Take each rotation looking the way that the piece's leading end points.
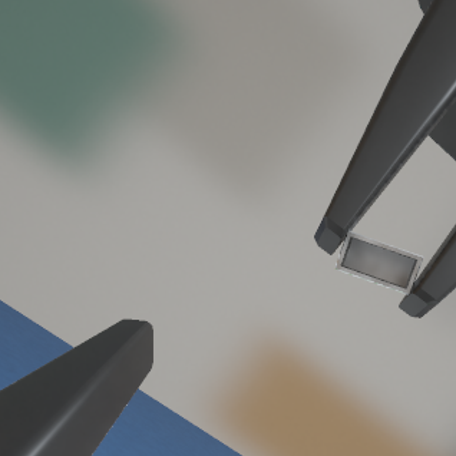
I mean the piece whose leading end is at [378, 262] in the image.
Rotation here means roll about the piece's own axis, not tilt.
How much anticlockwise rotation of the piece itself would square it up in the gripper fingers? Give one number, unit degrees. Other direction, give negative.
+18
